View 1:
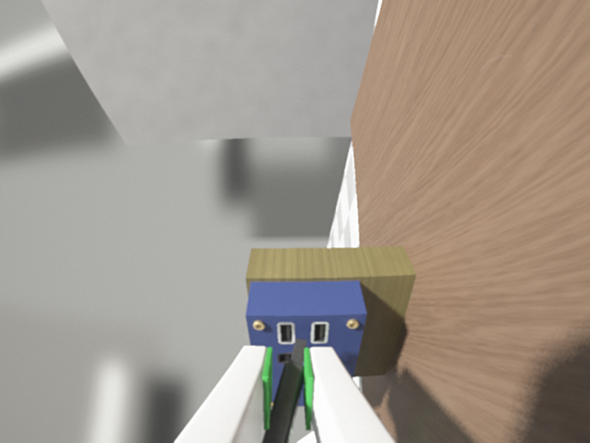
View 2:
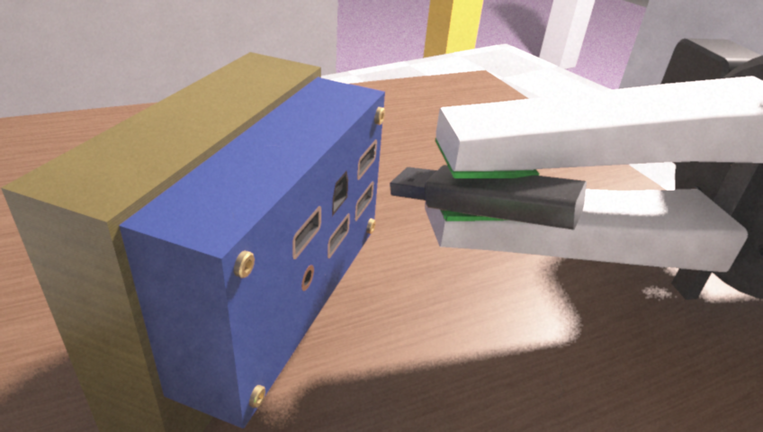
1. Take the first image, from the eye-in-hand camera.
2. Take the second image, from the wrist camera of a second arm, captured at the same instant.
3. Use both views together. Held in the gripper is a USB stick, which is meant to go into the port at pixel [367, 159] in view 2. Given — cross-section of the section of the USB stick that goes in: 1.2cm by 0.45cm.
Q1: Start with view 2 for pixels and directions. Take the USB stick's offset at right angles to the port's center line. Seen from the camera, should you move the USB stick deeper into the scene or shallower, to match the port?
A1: Shallower

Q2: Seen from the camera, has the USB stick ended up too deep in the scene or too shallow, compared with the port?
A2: Too deep

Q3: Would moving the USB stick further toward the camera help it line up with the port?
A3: Yes

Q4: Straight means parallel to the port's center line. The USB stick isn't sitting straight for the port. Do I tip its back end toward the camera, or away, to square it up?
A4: Away

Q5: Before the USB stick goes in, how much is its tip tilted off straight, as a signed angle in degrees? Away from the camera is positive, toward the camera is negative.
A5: +14°

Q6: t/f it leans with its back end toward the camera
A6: true

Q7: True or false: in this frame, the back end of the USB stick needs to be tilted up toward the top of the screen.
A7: False

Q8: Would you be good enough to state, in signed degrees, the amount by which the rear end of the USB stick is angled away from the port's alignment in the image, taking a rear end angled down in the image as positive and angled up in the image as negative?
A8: -6°

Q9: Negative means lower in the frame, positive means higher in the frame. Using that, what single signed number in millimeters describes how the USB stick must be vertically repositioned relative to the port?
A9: +4 mm

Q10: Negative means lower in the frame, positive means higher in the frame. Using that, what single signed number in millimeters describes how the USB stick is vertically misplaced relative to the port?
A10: -4 mm
